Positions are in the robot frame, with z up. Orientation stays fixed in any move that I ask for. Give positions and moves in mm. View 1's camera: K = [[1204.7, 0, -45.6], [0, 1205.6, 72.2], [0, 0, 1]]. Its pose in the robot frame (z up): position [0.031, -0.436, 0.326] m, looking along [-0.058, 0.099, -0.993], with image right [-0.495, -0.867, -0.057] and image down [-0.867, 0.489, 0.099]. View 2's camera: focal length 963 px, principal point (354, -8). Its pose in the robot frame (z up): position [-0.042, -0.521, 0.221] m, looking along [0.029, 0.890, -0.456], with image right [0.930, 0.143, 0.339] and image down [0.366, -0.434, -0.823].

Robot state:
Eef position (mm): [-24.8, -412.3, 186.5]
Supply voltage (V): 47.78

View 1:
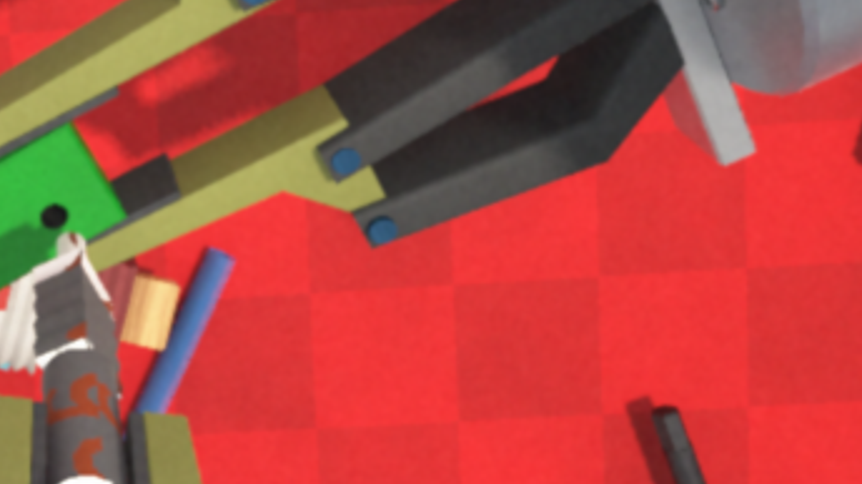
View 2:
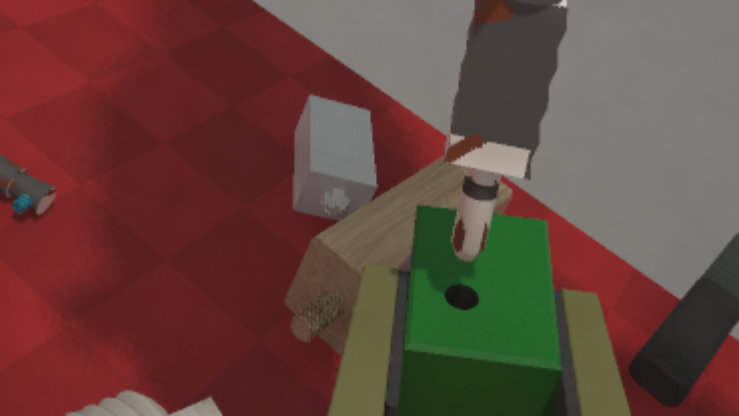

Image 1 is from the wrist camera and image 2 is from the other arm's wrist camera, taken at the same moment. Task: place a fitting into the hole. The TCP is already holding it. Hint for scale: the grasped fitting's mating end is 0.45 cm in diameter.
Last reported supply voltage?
47.78 V

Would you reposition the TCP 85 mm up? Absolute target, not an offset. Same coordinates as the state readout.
[-24.8, -412.3, 271.5]

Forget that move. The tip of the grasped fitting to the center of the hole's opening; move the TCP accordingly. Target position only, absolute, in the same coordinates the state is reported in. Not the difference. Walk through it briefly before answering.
Now at [-24.8, -412.3, 186.5]
Move by [2.8, 1.1, -7.9]
x: -24.8 + 2.8 = -22.0
y: -412.3 + 1.1 = -411.2
z: 186.5 - 7.9 = 178.6
Final answer: [-22.0, -411.2, 178.6]
